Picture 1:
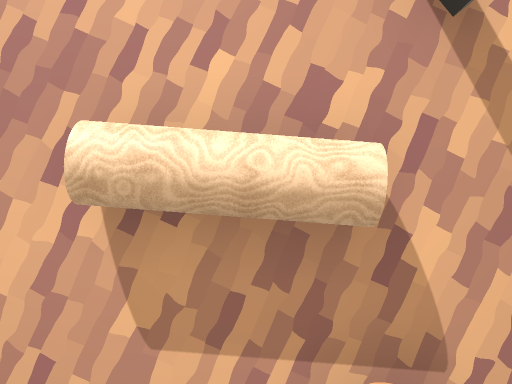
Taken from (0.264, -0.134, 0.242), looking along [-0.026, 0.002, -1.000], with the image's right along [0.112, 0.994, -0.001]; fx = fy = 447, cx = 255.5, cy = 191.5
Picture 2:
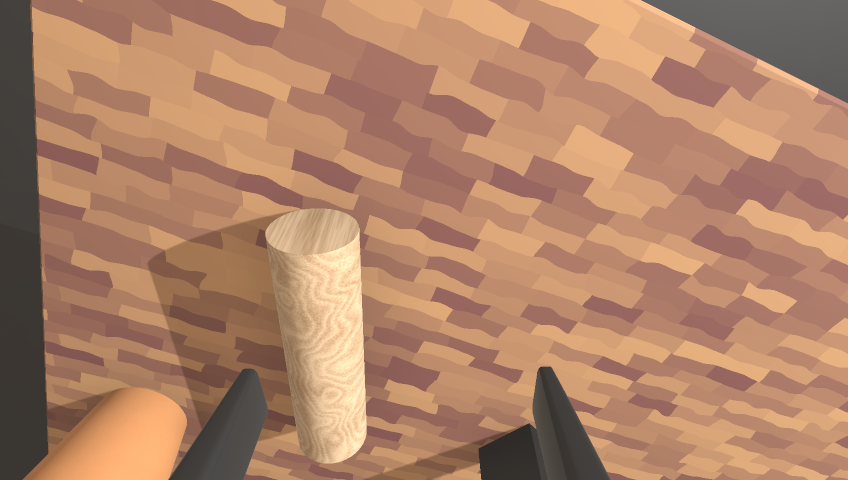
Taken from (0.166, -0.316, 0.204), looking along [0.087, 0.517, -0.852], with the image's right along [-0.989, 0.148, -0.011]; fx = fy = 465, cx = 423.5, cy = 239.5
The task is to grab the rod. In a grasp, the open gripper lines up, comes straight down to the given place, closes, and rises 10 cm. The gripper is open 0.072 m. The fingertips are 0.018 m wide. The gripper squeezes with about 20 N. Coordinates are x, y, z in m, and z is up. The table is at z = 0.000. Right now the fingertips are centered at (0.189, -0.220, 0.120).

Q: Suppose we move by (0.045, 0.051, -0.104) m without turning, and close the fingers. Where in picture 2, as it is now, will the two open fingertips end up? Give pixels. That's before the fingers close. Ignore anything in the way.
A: (272, 304) and (410, 303)

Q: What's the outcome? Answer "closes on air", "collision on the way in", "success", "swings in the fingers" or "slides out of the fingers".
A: success

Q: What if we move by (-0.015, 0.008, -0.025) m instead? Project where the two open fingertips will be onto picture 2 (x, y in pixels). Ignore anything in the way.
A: (340, 341) and (568, 339)
